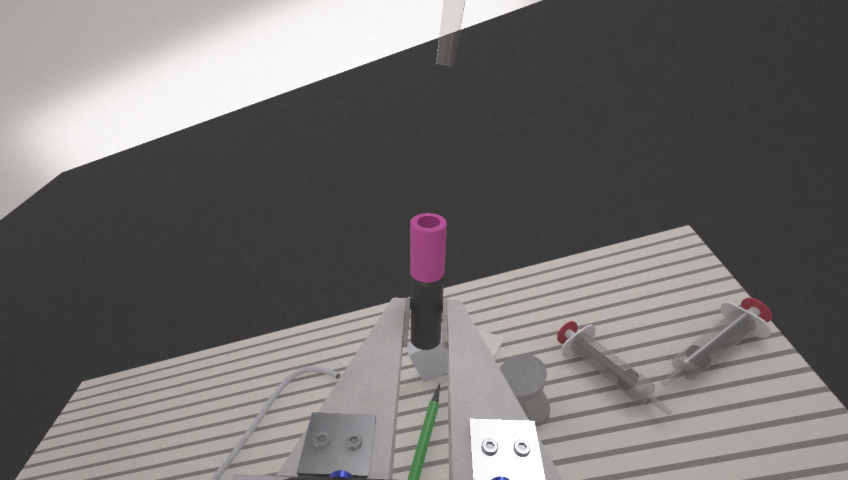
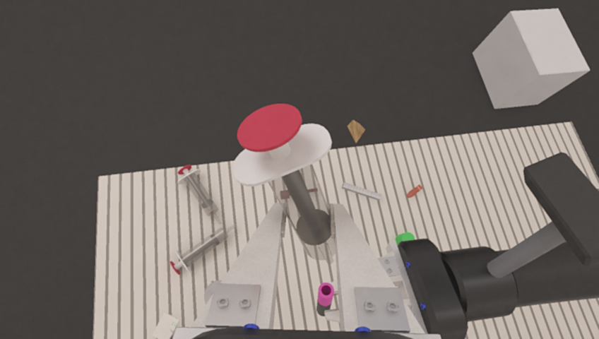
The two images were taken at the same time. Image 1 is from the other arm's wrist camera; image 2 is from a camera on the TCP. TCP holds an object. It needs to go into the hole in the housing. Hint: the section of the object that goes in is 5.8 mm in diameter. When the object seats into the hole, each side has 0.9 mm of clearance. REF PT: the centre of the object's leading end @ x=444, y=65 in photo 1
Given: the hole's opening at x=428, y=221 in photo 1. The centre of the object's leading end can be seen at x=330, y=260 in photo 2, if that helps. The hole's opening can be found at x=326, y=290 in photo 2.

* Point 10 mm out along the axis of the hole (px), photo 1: x=429, y=194
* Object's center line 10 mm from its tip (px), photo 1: x=450, y=24
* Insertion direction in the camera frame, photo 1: [-0.02, 0.83, 0.55]
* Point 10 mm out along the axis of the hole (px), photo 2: x=326, y=285
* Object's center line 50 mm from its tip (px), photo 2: x=310, y=217
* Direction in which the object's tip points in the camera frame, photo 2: [0.27, 0.65, 0.71]
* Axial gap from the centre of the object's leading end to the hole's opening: 48.8 mm
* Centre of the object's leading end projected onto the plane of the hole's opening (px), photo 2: x=326, y=285
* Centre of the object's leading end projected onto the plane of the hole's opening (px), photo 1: x=438, y=222
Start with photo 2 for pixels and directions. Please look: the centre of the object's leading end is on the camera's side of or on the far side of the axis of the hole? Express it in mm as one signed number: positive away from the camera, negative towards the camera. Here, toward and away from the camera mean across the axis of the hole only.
3.2
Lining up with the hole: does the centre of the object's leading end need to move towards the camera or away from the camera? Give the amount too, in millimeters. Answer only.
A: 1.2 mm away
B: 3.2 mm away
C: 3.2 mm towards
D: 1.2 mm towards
C
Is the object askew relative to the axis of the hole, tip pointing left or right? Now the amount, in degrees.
Right, 16 degrees
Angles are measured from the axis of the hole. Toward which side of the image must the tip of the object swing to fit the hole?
Left
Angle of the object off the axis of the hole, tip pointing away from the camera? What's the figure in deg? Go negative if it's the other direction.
-2
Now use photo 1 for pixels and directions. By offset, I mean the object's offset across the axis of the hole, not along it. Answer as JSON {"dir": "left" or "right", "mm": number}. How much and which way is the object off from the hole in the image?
{"dir": "right", "mm": 3.2}
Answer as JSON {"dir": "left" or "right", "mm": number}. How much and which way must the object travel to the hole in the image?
{"dir": "left", "mm": 3.2}
